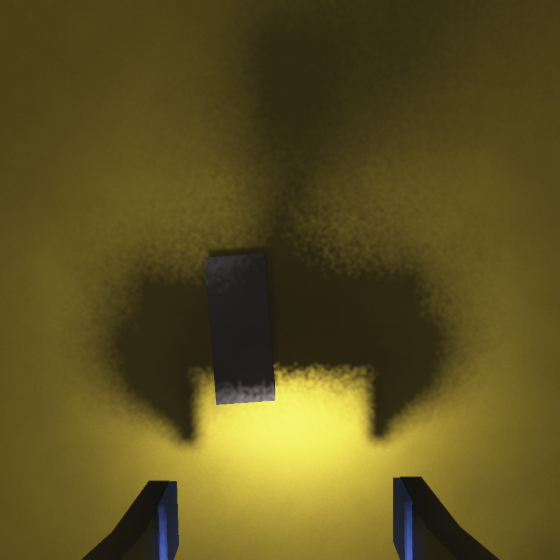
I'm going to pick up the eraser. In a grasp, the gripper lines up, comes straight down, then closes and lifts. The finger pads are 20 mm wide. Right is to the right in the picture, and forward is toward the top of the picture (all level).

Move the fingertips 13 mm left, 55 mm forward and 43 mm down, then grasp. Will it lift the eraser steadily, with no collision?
Yes

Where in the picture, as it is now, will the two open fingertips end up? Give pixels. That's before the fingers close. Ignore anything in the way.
(164, 312) and (333, 309)

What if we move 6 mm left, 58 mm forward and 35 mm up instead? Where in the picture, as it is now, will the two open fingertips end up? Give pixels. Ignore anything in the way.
(115, 342) and (407, 337)
